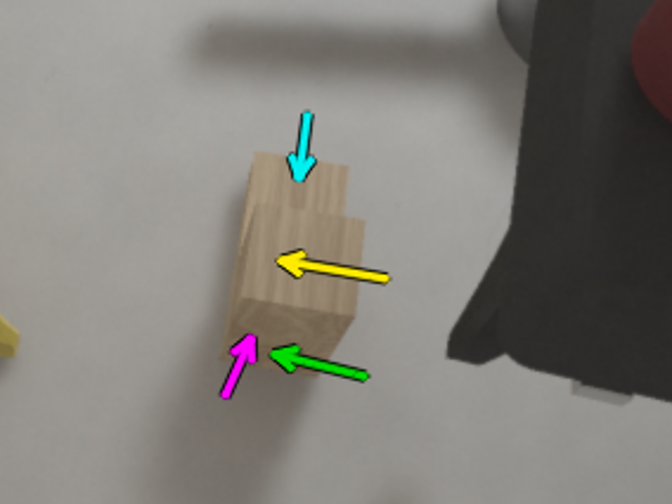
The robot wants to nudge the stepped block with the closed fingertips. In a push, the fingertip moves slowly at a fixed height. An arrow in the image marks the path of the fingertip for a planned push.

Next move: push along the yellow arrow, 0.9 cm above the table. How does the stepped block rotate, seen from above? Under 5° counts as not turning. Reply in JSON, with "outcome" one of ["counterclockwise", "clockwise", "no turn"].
{"outcome": "counterclockwise"}
